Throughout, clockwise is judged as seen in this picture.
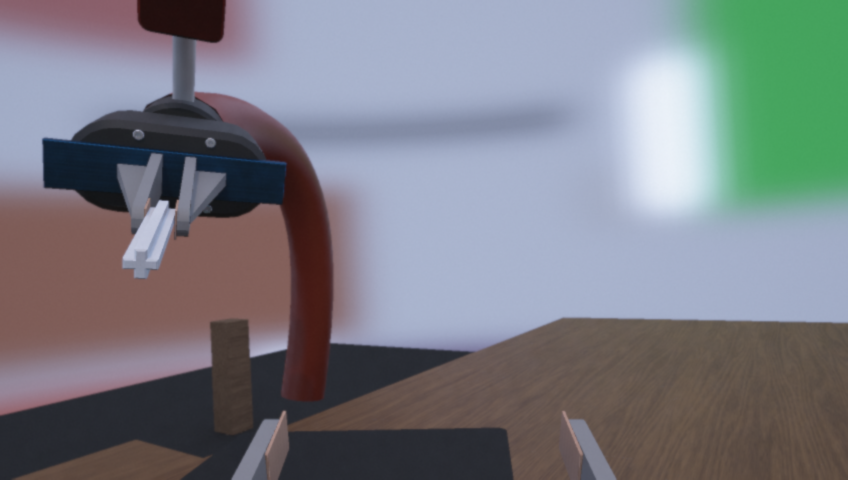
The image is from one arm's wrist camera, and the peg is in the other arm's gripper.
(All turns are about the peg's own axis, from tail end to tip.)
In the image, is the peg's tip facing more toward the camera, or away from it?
toward
